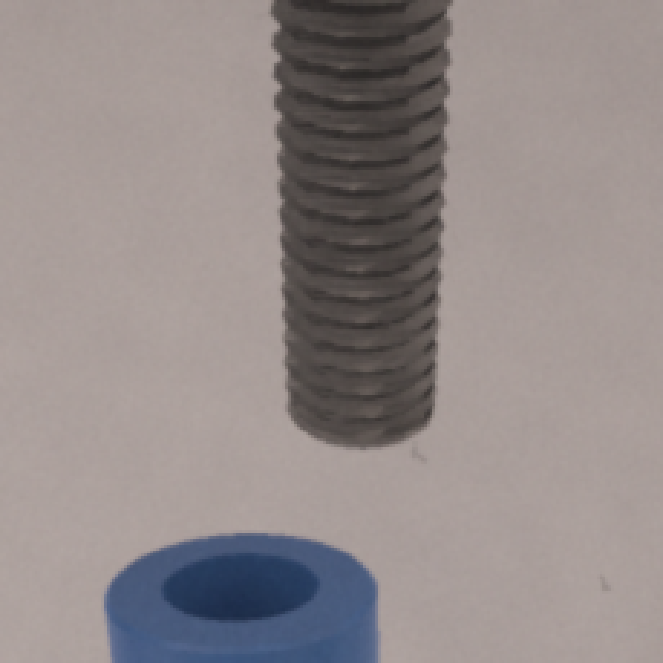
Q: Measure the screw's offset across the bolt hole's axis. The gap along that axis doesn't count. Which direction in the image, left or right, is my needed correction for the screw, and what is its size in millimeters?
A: Left, 8.7 mm
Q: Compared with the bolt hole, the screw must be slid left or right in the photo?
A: Left
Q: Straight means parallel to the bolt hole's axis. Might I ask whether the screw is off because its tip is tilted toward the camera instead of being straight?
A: No
